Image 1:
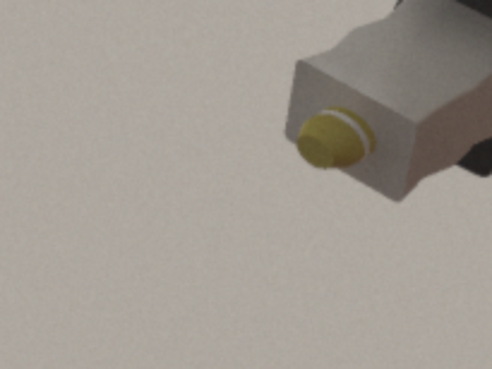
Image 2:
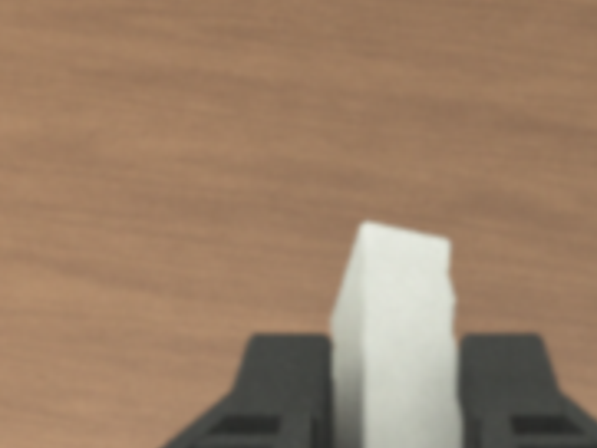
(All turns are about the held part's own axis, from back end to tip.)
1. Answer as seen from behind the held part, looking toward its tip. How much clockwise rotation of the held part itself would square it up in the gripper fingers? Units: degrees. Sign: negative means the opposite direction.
-16

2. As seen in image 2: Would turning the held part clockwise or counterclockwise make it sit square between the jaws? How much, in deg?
counterclockwise, 16°

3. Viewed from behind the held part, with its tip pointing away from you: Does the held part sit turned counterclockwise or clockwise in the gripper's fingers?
clockwise

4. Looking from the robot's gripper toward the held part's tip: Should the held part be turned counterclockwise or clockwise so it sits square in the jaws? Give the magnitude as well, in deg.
counterclockwise, 16°
